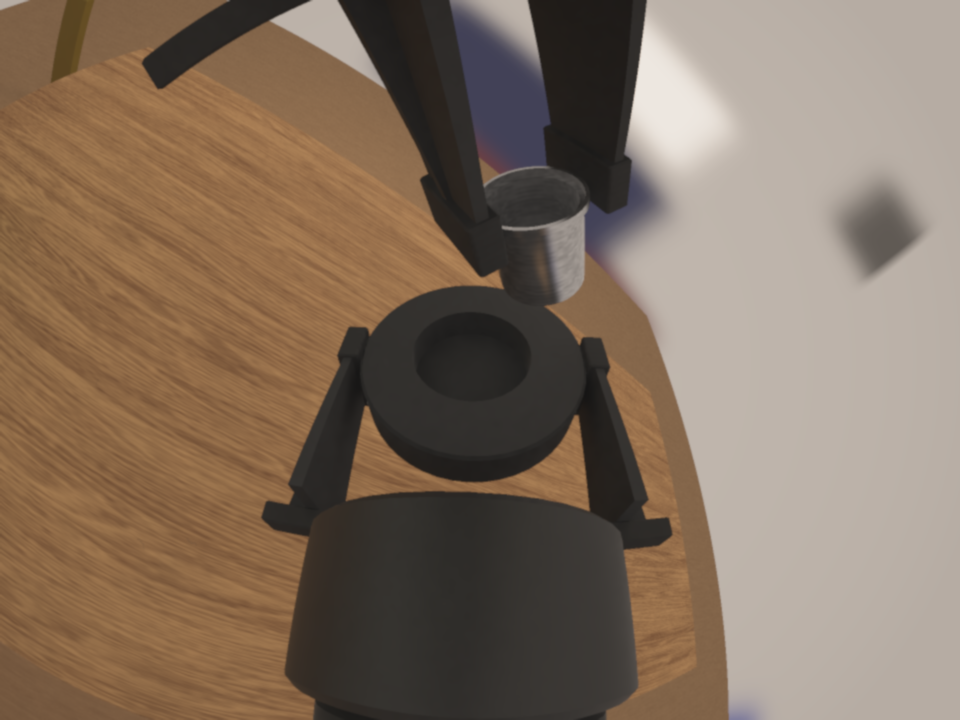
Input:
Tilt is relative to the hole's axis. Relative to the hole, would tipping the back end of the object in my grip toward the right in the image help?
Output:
Yes
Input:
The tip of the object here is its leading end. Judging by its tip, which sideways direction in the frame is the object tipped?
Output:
Right
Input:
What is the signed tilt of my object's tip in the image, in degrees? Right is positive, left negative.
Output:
14°
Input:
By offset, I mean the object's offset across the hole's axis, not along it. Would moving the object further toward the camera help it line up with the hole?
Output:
Yes
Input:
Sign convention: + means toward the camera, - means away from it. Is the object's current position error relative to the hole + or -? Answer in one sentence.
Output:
The error is -.
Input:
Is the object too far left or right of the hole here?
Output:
right
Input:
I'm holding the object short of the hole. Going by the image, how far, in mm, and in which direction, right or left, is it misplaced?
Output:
18 mm, right
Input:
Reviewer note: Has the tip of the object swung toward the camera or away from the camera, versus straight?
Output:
The tip has swung 10° away from the camera.
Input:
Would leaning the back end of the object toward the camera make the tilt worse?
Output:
Yes
